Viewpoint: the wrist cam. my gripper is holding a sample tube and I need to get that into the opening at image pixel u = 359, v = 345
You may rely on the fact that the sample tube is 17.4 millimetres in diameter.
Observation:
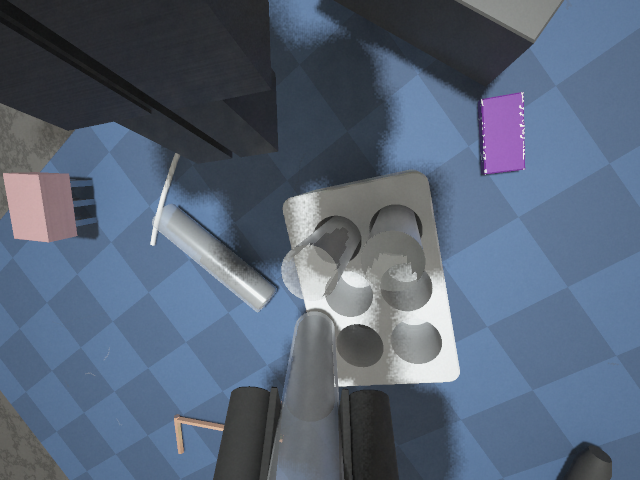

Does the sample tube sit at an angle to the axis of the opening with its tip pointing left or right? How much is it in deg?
12.3° left
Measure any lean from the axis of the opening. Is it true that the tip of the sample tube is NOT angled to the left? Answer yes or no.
no
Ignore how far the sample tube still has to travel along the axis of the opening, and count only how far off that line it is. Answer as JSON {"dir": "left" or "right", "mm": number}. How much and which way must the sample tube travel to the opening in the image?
{"dir": "right", "mm": 20.8}
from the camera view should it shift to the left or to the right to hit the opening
to the right
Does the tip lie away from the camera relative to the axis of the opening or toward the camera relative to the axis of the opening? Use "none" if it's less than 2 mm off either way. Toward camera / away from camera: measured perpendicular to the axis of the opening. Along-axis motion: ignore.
toward
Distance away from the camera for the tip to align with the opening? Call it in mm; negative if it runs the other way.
2.8
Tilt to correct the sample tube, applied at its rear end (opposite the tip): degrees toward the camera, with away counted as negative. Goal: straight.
-4.2°
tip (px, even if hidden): x=314, y=328
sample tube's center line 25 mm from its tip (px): x=312, y=363
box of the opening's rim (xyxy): [336, 324, 383, 367]
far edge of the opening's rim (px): x=352, y=365
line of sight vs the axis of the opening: 31.5°
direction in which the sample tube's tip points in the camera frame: [0.01, -0.21, 0.98]
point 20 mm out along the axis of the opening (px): x=353, y=373
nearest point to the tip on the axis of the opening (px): x=357, y=353
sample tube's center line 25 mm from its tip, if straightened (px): x=297, y=362
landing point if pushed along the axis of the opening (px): x=317, y=322
